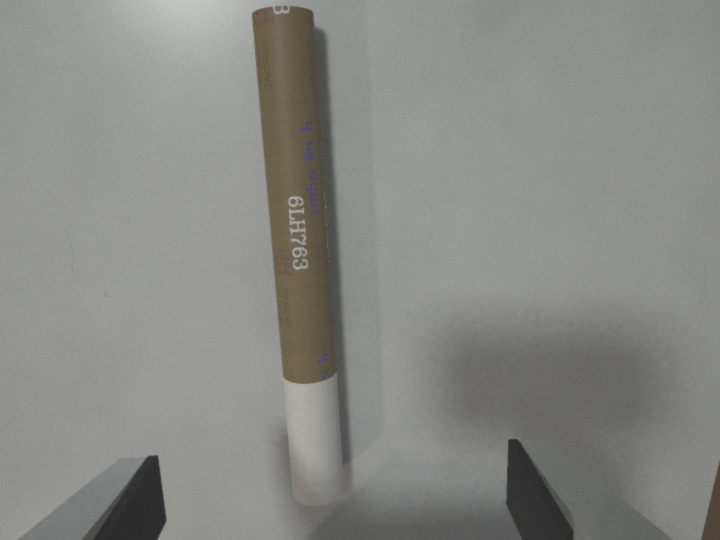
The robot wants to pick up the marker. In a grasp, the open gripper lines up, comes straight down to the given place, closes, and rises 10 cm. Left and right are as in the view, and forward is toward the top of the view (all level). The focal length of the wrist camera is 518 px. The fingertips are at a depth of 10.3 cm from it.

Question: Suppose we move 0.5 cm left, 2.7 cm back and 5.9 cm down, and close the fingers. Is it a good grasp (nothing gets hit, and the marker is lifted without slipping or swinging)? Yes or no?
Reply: Yes

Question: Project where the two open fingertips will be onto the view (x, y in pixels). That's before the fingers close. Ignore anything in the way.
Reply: (217, 448) and (429, 438)

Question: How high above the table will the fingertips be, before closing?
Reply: 0.4 cm

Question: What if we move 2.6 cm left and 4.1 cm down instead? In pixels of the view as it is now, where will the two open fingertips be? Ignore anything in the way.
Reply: (119, 395) and (368, 385)

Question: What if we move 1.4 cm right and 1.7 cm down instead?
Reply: (252, 440) and (546, 427)
